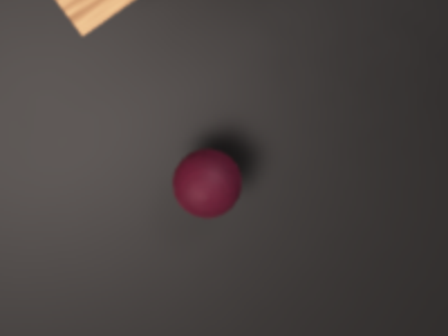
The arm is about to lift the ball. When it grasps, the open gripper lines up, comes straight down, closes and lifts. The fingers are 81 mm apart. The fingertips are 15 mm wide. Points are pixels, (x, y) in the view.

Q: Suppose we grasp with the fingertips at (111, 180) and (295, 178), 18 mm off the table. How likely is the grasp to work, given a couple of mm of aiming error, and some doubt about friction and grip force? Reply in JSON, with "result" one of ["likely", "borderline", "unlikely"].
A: {"result": "likely"}
